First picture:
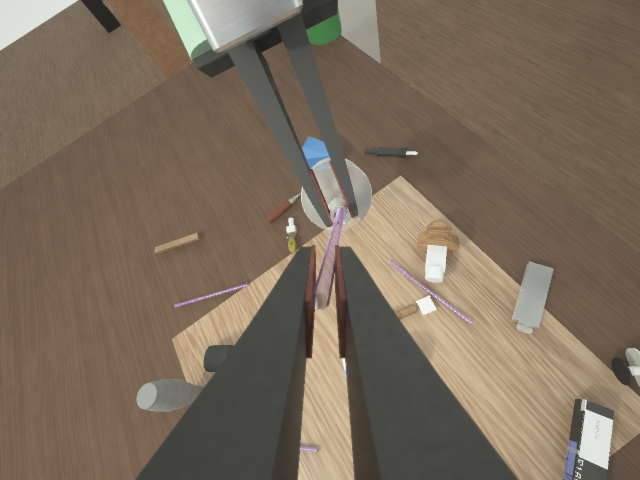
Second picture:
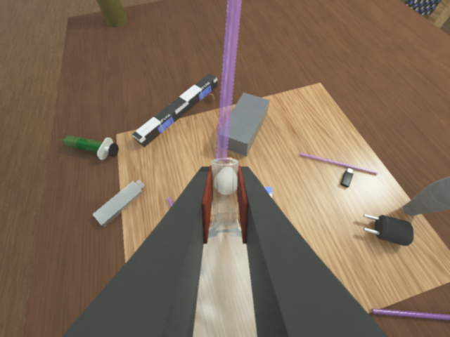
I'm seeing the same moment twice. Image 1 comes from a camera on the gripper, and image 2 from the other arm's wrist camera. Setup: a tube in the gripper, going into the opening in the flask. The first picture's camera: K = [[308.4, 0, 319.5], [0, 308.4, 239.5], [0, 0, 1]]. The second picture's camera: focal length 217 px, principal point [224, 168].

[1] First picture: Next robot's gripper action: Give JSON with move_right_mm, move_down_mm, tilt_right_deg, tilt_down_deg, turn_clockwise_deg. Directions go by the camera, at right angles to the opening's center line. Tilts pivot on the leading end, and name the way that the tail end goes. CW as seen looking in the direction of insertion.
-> {"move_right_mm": -0.5, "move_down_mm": 3.6, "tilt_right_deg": 6, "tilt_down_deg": 0, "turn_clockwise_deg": 0}
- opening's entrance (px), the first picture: [340, 215]
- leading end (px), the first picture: [341, 210]
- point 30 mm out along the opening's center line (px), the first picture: [342, 228]
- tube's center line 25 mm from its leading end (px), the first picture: [339, 220]
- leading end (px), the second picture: [220, 159]
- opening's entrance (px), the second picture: [224, 161]
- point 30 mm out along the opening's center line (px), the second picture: [224, 95]
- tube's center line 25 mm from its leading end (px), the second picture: [225, 103]
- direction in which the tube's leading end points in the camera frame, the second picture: [-0.09, 0.94, 0.32]
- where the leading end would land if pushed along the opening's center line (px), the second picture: [220, 162]
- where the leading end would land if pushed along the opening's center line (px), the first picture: [341, 210]
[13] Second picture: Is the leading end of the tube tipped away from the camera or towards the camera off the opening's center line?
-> away
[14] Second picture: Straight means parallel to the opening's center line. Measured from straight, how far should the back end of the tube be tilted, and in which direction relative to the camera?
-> 2°, away from the camera
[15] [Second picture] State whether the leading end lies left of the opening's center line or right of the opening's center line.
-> left
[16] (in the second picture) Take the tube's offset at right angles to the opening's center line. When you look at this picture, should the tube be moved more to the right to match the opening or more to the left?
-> right
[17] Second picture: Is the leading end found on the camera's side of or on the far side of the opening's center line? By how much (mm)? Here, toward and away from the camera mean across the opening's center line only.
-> 3 mm to the camera's side
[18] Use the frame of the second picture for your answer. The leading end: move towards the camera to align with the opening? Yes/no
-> no
